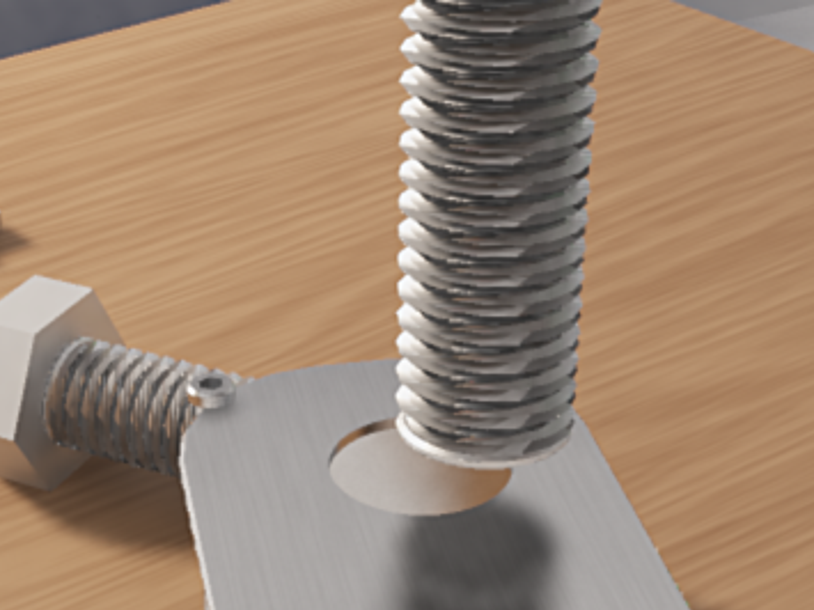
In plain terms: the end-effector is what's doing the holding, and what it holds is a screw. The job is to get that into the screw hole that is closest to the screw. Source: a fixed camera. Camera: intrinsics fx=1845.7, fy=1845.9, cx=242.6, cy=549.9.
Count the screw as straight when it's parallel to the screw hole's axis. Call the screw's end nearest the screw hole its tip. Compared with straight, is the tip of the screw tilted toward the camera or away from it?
The tip is tilted 5° toward the camera.
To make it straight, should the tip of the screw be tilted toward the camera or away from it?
The tip should be tilted 5° away from the camera.
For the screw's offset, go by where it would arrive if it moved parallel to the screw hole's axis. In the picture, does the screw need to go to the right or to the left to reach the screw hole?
It needs to go to the left.
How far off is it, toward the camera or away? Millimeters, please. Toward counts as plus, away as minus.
+4.7 mm
